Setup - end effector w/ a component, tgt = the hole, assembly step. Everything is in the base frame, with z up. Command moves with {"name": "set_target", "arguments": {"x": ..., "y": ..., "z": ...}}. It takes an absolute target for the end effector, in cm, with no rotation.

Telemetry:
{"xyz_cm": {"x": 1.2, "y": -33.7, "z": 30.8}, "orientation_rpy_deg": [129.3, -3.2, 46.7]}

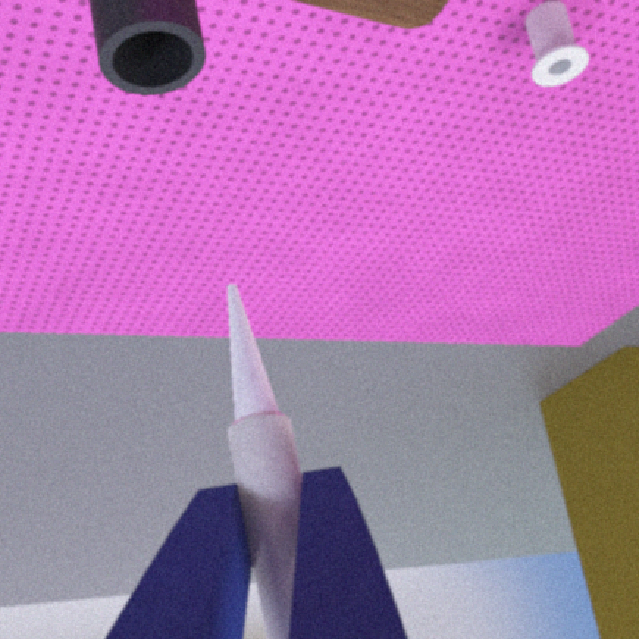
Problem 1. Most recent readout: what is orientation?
[129.3, -3.2, 46.7]
